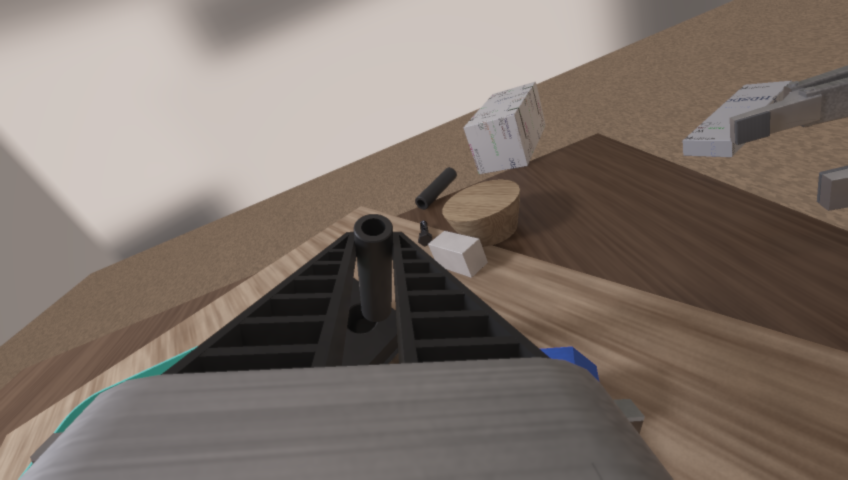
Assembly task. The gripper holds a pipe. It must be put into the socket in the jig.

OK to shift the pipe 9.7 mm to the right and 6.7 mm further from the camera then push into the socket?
No. That move goes the wrong way. Swing the pipe's tail end 2 degrees nearer to the camera, pivoting on its leading end. Shift the pipe 9.7 mm to the left and 6.7 mm further from the camera. Then push it straight in.

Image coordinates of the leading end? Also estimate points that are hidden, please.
x=376, y=308

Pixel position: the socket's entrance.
x=361, y=318

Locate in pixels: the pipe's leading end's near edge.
x=377, y=322

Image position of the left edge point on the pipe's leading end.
x=361, y=310

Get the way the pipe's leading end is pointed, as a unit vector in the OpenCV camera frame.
[-0.07, 0.65, 0.75]

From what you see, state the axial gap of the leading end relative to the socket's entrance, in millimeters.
22.9 mm

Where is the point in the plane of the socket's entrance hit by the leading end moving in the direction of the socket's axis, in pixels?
x=377, y=326

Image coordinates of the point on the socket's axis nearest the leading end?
x=359, y=300

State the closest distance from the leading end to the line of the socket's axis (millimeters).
11.7 mm
